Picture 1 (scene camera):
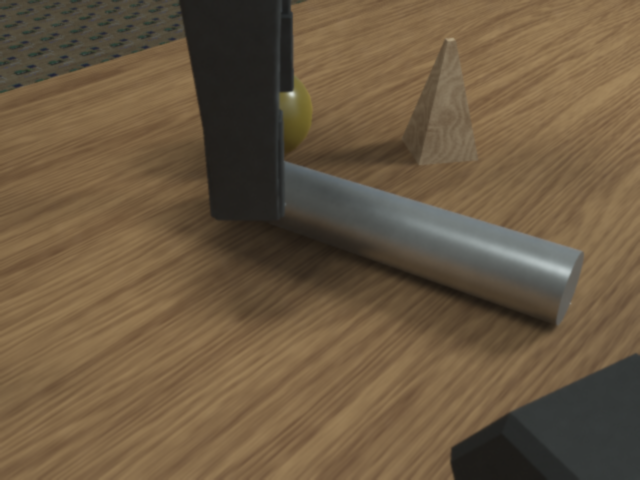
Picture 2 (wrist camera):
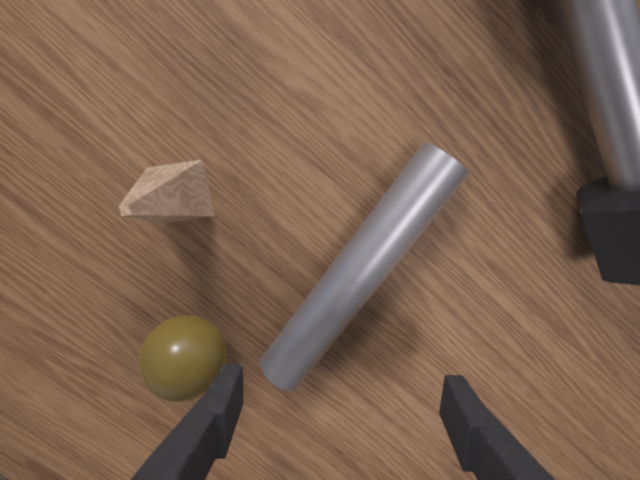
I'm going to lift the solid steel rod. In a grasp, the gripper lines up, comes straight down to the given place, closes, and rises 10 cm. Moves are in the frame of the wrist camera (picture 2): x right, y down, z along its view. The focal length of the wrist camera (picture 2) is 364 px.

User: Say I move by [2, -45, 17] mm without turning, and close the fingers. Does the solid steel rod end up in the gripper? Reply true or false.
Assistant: false
